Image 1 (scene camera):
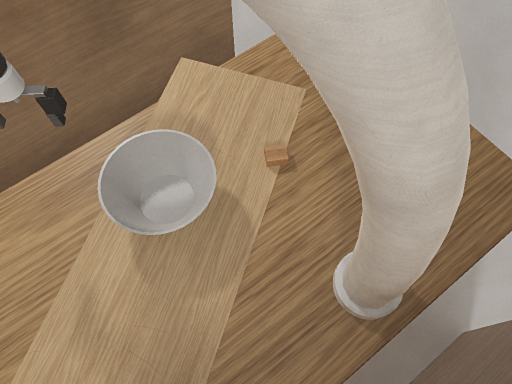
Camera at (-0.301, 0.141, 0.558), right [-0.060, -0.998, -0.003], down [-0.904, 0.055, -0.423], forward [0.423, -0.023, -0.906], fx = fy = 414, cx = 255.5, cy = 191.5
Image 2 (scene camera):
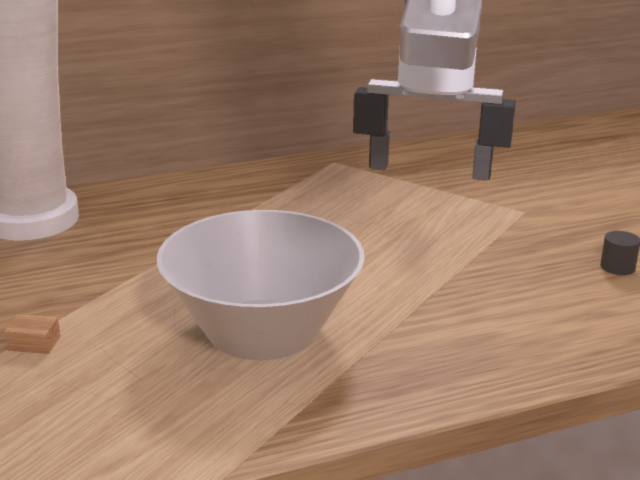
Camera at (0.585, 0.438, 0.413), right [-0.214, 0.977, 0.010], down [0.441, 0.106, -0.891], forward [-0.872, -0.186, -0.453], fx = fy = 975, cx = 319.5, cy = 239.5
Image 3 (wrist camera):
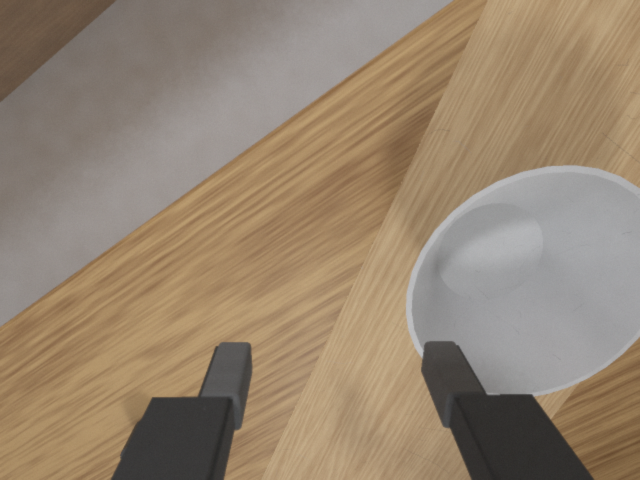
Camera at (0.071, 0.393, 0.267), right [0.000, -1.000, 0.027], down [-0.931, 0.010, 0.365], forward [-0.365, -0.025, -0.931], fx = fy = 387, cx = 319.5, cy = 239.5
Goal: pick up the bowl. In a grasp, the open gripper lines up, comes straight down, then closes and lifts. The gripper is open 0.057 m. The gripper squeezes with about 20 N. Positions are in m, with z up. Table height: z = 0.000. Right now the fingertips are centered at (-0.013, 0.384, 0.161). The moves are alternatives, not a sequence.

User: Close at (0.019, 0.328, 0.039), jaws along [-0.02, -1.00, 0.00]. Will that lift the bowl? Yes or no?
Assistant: No

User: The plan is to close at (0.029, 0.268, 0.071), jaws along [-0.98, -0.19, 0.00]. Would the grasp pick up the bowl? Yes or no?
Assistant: No

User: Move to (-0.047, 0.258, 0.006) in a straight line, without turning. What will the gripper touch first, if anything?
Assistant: The bowl
